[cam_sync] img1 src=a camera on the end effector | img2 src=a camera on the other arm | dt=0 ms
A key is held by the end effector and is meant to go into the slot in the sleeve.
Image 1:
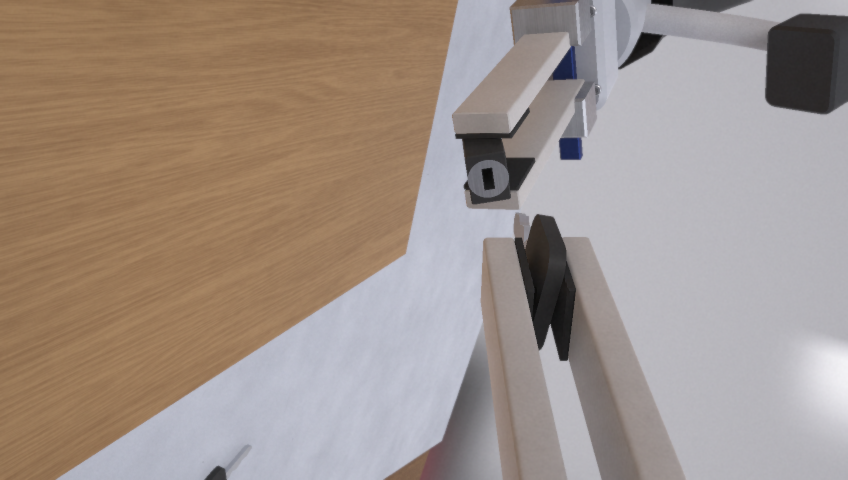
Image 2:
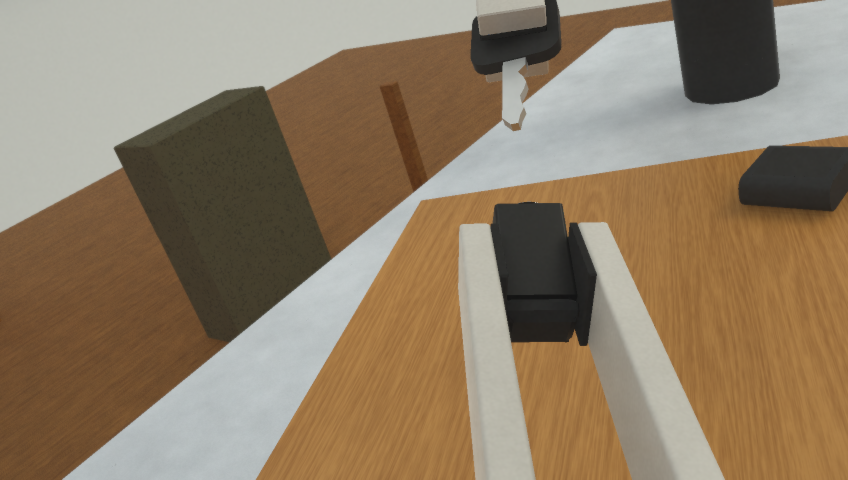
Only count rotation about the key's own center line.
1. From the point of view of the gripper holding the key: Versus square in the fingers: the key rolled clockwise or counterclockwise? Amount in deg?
Clockwise, 10.3°

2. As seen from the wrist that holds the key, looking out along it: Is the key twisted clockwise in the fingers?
Yes

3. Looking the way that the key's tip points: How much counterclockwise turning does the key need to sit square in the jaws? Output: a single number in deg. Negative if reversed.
10.3

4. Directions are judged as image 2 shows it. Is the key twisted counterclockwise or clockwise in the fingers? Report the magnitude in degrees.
Counterclockwise, 10.3°
